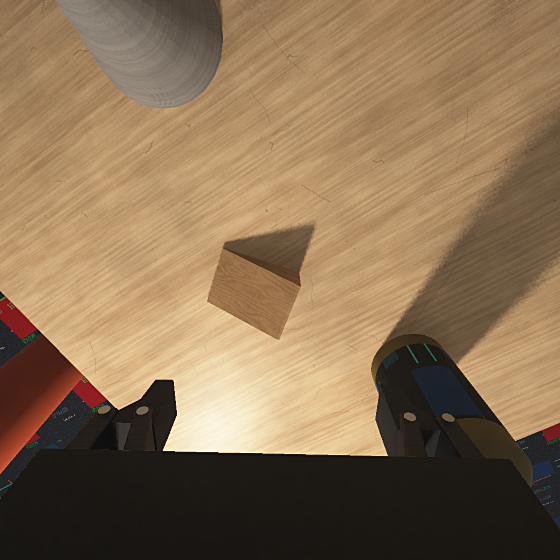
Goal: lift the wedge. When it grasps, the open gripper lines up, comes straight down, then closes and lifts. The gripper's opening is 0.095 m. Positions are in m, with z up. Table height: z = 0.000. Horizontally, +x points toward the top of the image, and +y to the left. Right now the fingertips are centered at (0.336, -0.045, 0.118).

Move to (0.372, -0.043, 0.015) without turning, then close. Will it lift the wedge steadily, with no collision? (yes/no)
no

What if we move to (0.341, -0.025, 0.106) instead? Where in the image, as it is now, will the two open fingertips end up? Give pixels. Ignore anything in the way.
(140, 373) and (331, 378)

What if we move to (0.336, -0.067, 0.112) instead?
(223, 389) and (418, 393)

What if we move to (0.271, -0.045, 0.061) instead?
(209, 419) and (347, 422)

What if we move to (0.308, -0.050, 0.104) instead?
(196, 421) and (374, 425)

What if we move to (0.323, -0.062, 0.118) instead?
(212, 420) and (409, 424)

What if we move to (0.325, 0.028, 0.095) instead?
(54, 384) and (229, 388)

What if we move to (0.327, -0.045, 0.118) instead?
(177, 413) and (375, 418)

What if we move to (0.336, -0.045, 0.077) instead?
(195, 349) and (359, 353)
